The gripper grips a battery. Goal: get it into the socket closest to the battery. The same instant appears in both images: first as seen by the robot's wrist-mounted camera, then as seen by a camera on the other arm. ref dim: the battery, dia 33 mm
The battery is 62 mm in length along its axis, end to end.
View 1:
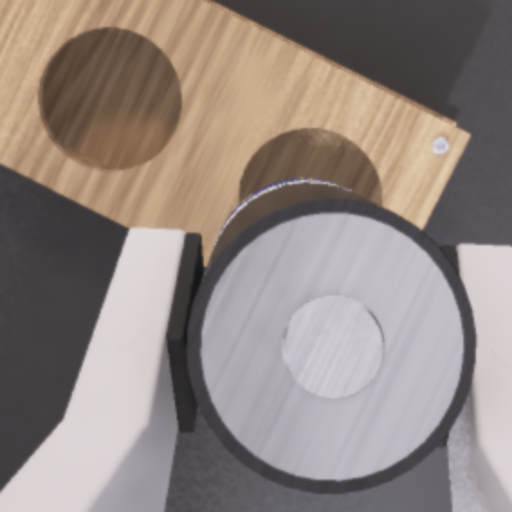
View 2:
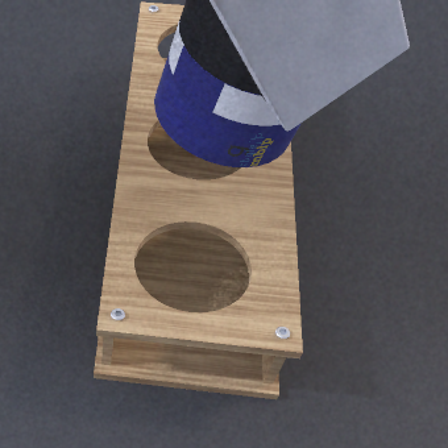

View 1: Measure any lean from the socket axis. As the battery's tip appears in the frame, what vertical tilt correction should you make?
Tip tilted up
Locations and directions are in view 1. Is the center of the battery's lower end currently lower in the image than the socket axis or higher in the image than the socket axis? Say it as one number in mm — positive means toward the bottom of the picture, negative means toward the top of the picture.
1.8
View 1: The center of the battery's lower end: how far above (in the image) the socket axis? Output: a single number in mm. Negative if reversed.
-1.8
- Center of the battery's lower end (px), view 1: (302, 269)
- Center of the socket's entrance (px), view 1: (310, 200)
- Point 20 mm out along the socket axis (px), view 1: (308, 218)
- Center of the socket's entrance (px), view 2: (192, 265)
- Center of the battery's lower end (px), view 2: (222, 116)
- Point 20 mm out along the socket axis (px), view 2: (204, 218)
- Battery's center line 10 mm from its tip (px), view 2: (238, 80)
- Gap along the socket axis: 54.6 mm
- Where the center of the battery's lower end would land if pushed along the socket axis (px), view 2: (187, 266)
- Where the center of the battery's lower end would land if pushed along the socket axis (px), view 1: (309, 207)
